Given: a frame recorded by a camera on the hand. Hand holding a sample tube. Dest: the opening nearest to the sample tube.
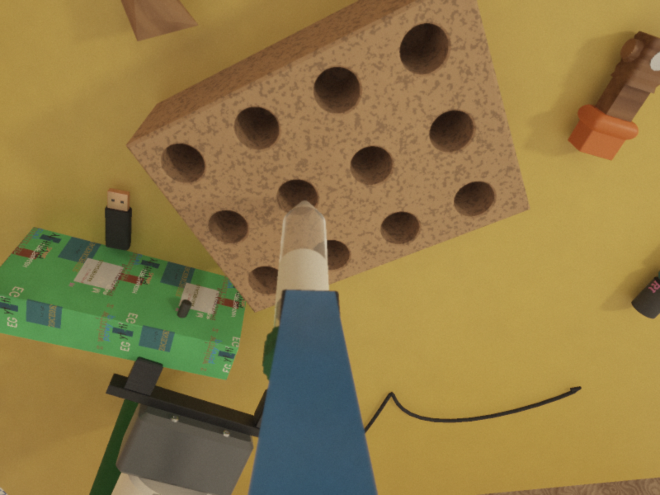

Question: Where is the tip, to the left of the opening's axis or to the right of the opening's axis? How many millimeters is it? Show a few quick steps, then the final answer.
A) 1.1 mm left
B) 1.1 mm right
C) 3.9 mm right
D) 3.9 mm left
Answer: Tip at (304, 205), opening at (297, 198)
Gap along the axis ≈ 6.0 mm
Pushed straight in, it lands at (304, 198)
Its miss has a component of 7.9 px to the right
Scale that way ≈ 2.01 px/mm
Offset = 7.9 / 2.01 = 3.9 mm
Final answer: C
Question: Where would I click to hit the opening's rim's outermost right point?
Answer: (317, 199)
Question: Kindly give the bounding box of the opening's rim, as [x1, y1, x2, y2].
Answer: [276, 180, 317, 215]
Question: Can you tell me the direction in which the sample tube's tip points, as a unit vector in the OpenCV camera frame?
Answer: [-0.03, -0.59, 0.81]
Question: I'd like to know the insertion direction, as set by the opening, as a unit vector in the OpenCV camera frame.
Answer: [-0.03, -0.59, 0.81]
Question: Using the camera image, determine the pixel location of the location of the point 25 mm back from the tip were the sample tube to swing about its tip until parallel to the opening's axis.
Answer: (304, 233)
